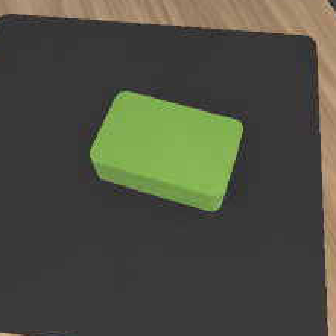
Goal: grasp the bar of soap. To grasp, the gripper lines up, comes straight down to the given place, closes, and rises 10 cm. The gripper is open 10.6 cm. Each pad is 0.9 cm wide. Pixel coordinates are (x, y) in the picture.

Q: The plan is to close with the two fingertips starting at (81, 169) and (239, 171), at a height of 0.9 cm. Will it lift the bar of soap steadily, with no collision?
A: Yes
